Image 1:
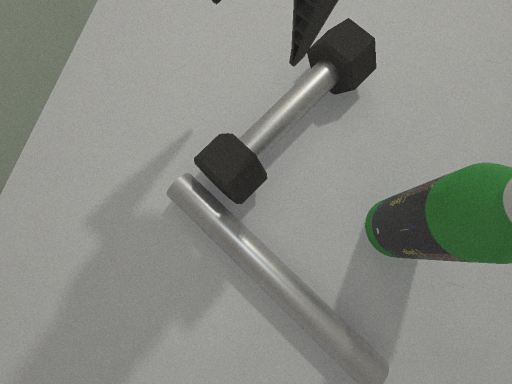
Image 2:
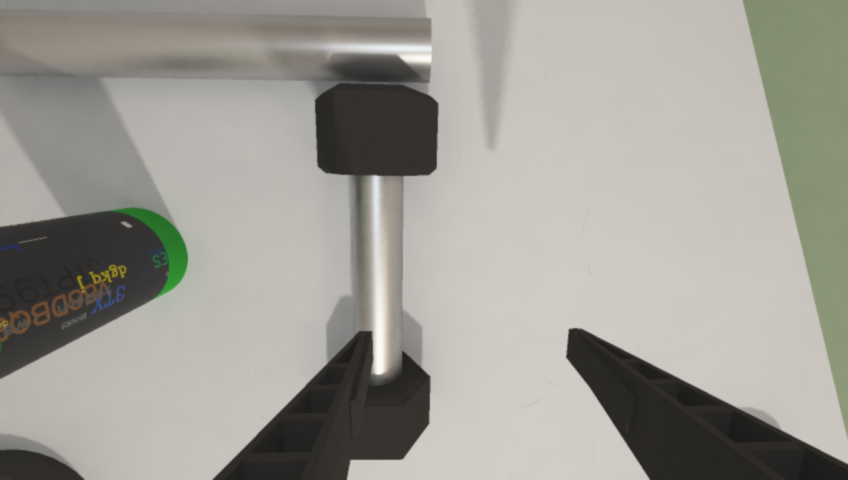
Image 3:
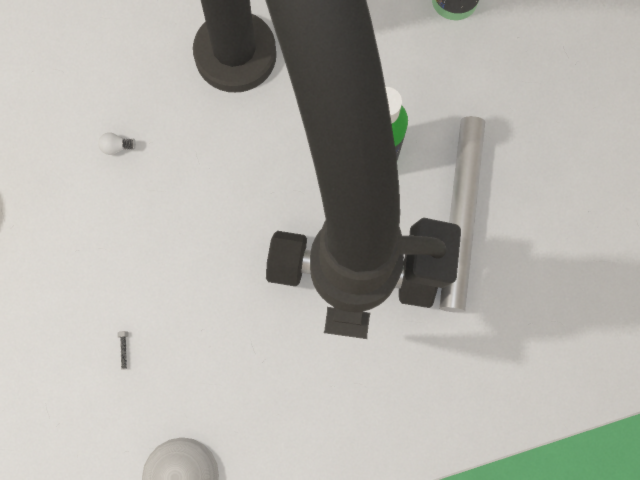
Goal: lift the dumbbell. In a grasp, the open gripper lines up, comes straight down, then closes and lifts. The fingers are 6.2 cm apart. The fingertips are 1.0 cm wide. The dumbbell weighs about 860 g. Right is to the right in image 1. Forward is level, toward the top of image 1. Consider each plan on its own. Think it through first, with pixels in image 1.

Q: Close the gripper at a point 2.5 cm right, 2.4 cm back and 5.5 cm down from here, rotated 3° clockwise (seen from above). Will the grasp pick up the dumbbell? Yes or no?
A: Open fingertips: [261, 81] and [317, 132]
Their height above the table: 3.0 cm
Way in: clear.
The fingers overlap it by 0.6 cm from their tips.
They meet a corner or a slope.
That's too steep for friction to hold.
Answer: No

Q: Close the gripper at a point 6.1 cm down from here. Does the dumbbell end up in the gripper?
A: Open fingertips: [231, 61] and [285, 106]
Their height above the table: 2.4 cm
Way in: a finger hits the dumbbell at [286, 107].
Answer: No

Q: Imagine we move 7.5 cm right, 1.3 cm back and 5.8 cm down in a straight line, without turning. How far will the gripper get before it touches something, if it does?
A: Path of the gripper's tip: [257, 28] to [349, 94]
Height above the table: 8.5 cm to 2.7 cm
After 9.0 cm, a finger hits the dumbbell at [311, 71].
Answer: About 9.0 cm
